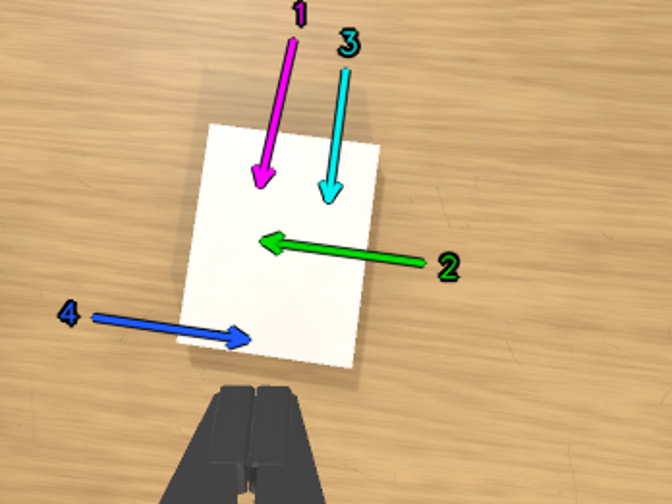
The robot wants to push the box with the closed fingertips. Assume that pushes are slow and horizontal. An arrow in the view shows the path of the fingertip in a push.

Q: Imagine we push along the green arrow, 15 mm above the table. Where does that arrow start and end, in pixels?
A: From [422, 263] to [264, 241]

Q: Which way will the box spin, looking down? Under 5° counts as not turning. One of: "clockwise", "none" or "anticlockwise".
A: none
